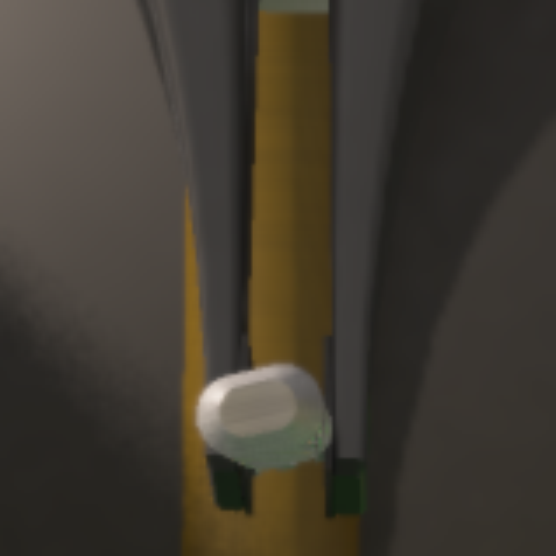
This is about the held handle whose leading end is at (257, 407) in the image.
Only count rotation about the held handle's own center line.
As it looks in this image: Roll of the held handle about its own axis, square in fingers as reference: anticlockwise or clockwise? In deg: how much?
anticlockwise, 14°
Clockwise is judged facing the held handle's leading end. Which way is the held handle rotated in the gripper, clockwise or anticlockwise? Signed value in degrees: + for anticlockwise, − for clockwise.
14
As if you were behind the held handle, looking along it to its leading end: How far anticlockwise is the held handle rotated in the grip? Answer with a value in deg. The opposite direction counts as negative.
-14
